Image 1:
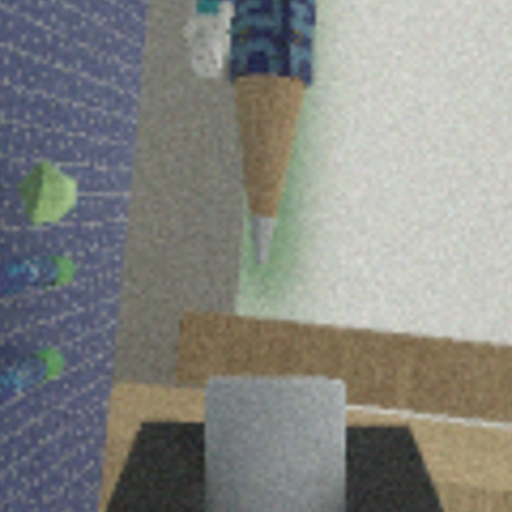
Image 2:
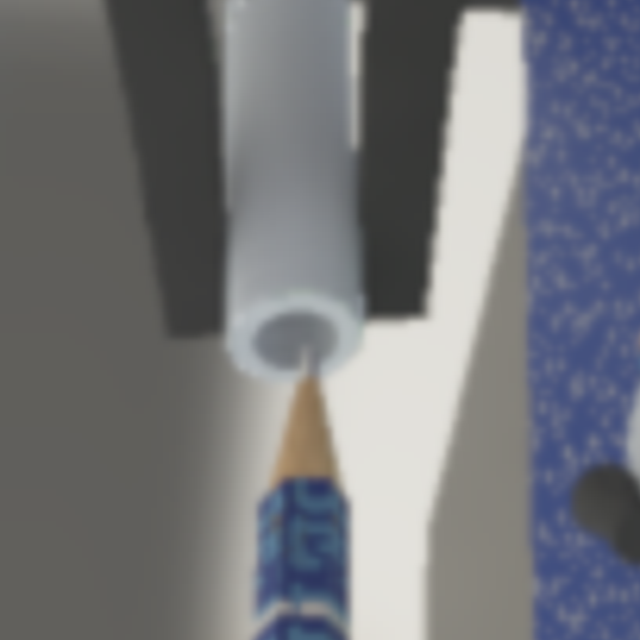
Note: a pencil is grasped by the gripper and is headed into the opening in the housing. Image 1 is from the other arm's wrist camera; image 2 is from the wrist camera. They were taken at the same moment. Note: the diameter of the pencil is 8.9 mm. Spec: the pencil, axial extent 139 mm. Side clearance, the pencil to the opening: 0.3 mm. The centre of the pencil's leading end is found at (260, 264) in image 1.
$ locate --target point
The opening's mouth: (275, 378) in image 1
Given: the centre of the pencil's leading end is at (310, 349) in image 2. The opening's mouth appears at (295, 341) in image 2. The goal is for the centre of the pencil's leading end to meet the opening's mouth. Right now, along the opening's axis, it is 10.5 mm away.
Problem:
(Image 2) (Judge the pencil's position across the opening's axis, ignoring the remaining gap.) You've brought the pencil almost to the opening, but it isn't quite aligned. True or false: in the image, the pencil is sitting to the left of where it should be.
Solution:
False
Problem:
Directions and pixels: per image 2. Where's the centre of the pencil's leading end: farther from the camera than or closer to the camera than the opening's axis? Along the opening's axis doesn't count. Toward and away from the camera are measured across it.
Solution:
closer
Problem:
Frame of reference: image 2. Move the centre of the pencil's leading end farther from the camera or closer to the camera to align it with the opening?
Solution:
farther
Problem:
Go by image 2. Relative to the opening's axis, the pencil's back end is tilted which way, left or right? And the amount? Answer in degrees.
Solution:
left, 3 degrees
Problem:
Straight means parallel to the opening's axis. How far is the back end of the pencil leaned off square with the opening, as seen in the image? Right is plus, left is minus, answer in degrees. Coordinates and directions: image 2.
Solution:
-3°
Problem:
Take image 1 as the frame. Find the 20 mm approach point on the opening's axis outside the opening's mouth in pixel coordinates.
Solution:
(275, 191)
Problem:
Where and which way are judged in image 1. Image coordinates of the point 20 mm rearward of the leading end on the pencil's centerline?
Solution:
(270, 69)
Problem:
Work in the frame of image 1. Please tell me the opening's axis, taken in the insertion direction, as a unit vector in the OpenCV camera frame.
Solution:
[-0.01, 0.94, -0.33]
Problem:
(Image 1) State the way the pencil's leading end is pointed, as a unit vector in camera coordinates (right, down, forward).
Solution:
[-0.06, 0.96, -0.28]
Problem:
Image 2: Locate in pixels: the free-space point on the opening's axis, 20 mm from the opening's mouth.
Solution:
(299, 499)
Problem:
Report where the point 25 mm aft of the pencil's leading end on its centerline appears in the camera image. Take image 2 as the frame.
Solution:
(303, 562)
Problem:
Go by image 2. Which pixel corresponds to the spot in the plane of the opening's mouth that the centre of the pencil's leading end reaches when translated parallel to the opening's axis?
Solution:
(307, 264)
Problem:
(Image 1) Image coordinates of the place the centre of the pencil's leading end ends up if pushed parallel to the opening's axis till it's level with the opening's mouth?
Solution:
(259, 376)
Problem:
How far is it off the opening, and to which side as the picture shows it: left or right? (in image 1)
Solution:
1.6 mm to the left
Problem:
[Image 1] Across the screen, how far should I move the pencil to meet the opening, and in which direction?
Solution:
1.6 mm to the right
